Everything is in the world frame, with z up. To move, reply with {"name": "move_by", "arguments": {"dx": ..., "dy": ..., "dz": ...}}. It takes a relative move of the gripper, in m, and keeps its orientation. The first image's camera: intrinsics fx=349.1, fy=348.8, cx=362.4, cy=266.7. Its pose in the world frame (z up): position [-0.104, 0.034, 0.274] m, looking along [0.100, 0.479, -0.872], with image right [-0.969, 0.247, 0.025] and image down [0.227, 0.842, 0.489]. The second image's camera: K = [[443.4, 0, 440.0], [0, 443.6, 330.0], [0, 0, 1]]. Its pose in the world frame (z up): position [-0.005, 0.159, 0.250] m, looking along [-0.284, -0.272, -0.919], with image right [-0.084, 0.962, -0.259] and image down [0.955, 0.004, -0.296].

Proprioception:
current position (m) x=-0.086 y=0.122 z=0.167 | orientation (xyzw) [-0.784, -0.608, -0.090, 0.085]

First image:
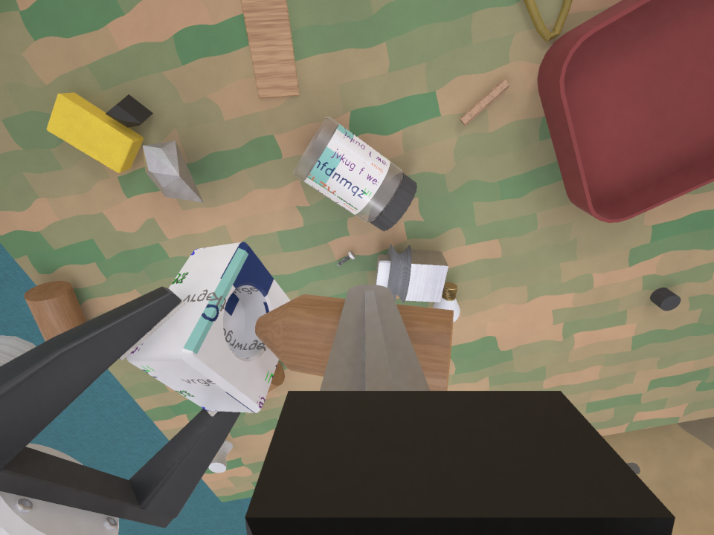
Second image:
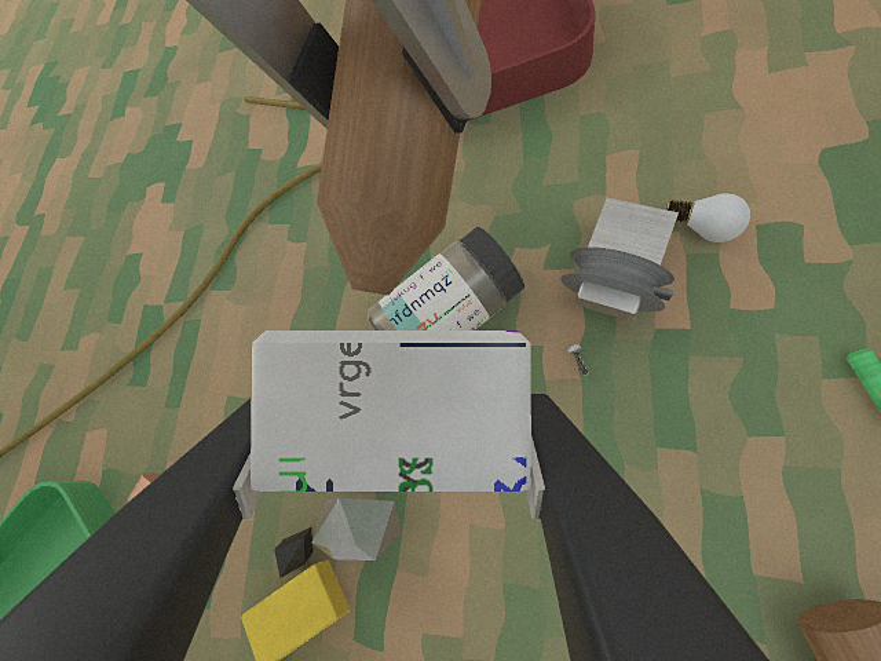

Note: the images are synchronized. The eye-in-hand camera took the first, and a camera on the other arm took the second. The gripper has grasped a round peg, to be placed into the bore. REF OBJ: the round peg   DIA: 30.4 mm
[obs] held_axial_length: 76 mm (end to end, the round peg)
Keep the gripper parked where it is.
{"name": "move_by", "arguments": {"dx": 0.000, "dy": 0.000, "dz": 0.000}}
